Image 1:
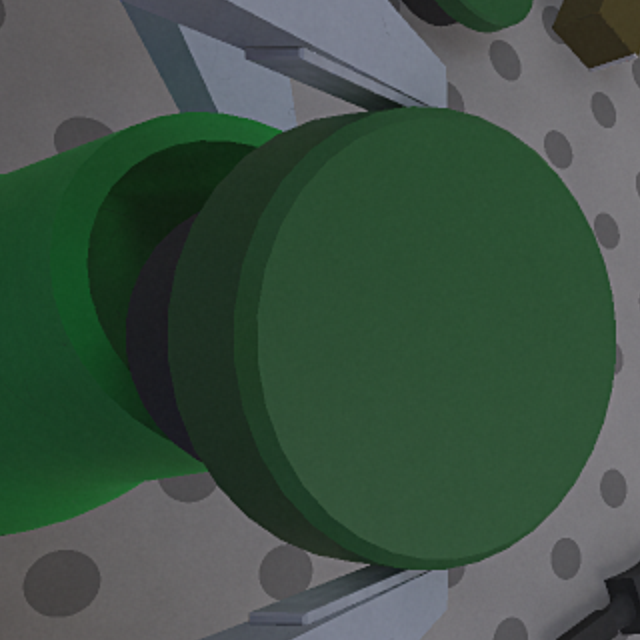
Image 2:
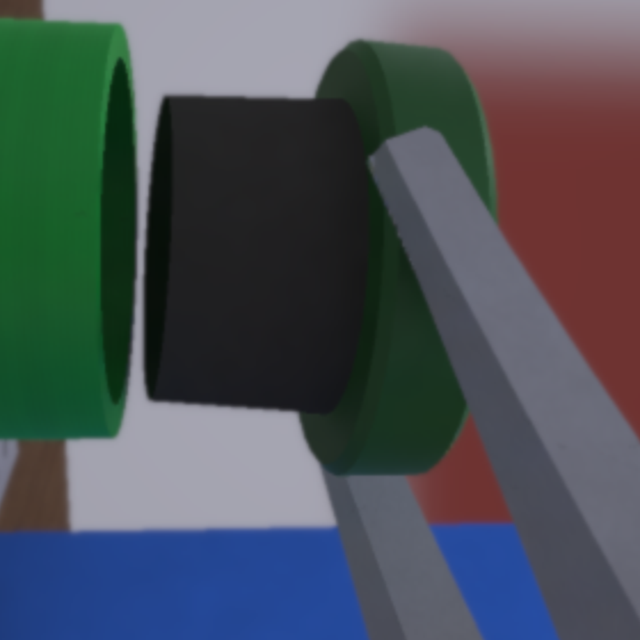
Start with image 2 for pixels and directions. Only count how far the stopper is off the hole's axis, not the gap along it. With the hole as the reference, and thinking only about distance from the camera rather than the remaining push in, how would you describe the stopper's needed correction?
Closer to the camera
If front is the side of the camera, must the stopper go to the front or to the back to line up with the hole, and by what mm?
To the front, 5 mm.
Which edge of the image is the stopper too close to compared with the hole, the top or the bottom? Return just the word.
bottom
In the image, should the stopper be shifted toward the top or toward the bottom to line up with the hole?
Toward the top
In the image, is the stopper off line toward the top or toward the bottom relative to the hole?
Toward the bottom
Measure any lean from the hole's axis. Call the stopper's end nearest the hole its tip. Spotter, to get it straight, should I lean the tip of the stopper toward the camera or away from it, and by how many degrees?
Away from the camera, 9°
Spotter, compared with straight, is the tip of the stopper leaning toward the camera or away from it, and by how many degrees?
Toward the camera, 9°
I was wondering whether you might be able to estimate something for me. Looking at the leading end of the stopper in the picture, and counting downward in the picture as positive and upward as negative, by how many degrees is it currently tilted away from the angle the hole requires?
-2°
